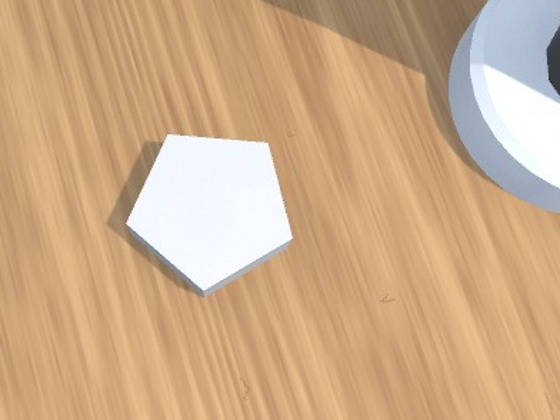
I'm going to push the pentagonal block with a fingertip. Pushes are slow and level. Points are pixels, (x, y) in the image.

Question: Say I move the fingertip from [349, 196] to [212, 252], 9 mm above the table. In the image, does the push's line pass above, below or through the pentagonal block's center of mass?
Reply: Below it

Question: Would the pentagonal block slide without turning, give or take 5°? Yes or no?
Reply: No
